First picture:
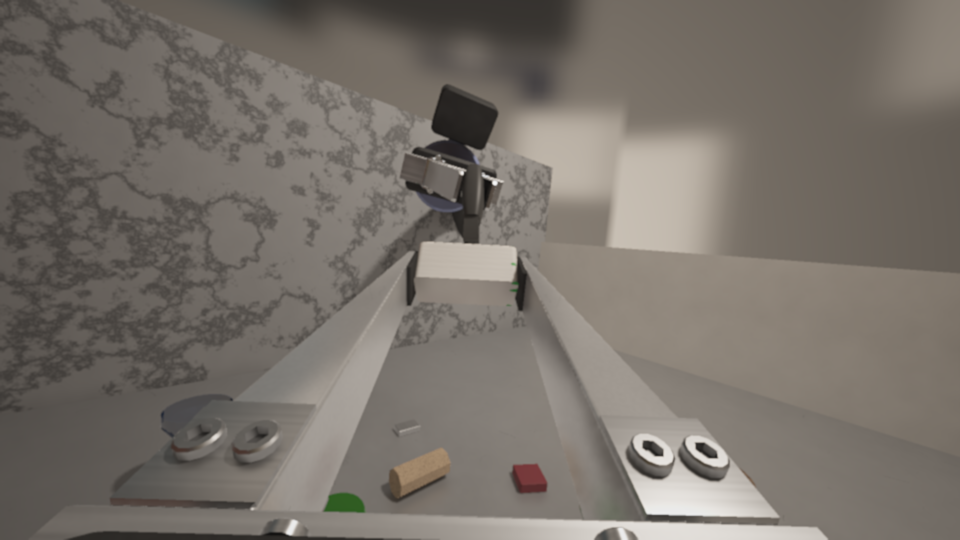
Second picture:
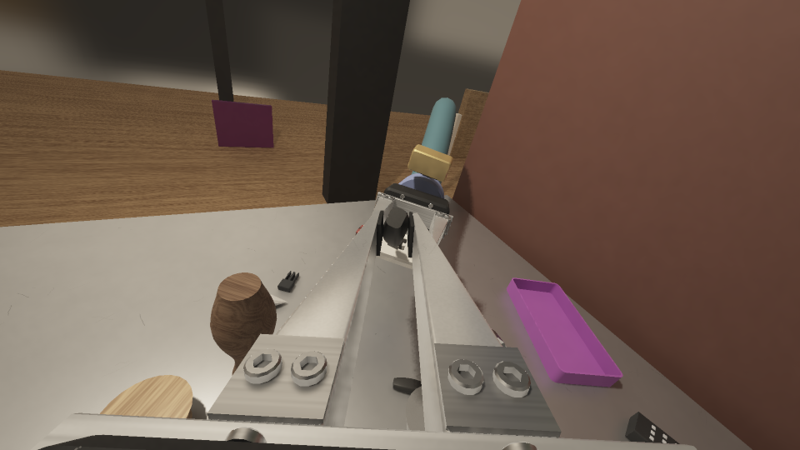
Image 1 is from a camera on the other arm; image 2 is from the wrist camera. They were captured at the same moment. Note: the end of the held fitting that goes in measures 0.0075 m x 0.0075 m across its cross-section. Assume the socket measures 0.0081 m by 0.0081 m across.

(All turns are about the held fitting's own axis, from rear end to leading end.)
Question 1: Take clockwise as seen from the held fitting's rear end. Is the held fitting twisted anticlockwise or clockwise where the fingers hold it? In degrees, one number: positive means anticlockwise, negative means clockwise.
-23
